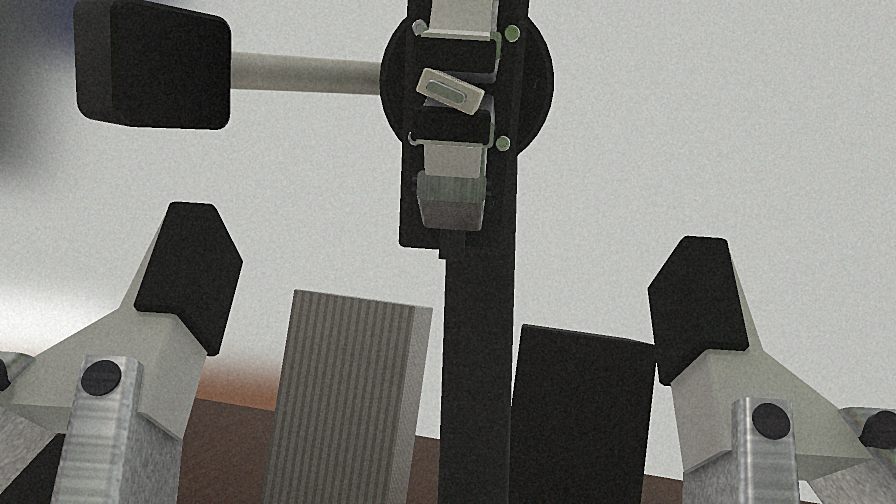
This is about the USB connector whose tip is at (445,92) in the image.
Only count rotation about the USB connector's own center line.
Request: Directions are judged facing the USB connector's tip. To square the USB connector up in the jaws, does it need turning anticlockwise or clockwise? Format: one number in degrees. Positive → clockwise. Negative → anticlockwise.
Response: -19
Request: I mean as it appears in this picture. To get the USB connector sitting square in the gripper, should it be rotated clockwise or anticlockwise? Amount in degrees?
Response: 19 degrees anticlockwise
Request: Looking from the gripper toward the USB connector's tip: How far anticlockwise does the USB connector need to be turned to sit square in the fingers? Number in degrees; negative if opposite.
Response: -19
